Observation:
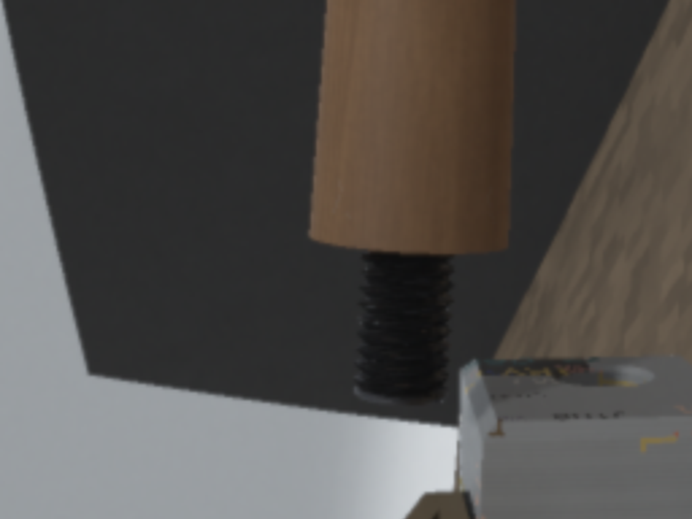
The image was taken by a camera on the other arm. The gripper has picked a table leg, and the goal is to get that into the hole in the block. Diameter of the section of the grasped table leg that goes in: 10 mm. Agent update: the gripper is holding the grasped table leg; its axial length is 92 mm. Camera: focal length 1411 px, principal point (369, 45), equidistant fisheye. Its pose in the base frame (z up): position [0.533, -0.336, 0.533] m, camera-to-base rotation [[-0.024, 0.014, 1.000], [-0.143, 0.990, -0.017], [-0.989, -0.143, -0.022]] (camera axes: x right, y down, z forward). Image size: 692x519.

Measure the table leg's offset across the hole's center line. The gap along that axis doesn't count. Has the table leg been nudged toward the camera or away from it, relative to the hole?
Toward it
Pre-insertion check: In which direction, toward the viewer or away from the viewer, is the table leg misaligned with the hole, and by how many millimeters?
Toward the viewer, 18.7 mm
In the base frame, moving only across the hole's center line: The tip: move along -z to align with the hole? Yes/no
yes
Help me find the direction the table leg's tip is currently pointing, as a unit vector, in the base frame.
[-0.01, 1.00, -0.09]
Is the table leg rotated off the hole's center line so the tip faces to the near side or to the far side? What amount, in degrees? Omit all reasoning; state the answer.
0.9° to the near side
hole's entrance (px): (602, 375)
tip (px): (400, 395)
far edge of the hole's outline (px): (599, 365)
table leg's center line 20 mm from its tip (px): (411, 205)
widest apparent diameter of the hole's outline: 92 px
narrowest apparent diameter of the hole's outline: 20 px
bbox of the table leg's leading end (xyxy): [354, 385, 446, 406]
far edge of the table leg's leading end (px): (403, 386)
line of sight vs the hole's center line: 77.5°
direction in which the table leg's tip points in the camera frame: [-0.05, 1.00, -0.02]
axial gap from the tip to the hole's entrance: 1.8 mm
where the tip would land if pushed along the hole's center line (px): (400, 412)
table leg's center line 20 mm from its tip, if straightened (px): (400, 205)
